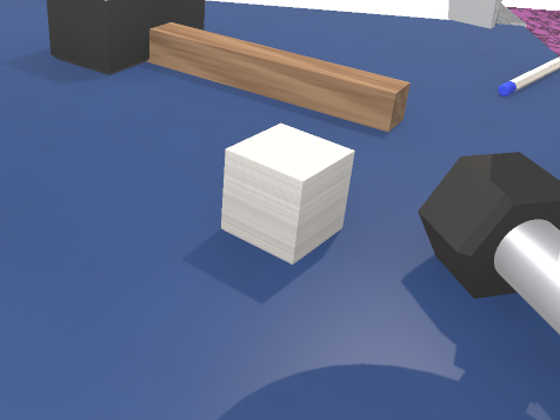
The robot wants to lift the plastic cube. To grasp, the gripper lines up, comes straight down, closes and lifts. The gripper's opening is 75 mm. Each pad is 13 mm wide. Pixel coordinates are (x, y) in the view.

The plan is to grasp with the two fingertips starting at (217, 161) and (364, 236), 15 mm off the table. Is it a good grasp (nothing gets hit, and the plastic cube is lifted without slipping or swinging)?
Yes.
